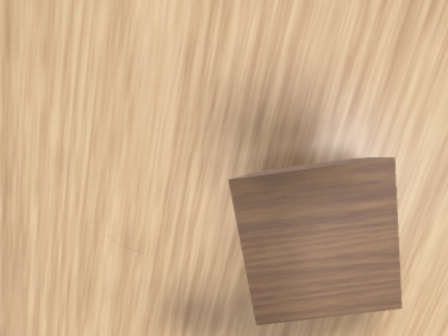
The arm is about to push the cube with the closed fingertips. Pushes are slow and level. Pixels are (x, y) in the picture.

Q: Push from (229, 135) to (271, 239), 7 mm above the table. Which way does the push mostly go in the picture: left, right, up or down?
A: down

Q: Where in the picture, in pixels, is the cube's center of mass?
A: (315, 228)

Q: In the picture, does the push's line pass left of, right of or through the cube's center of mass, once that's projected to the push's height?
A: Left of it

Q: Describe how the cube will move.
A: It slides, and turns counterclockwise by about 40° (seen from above).
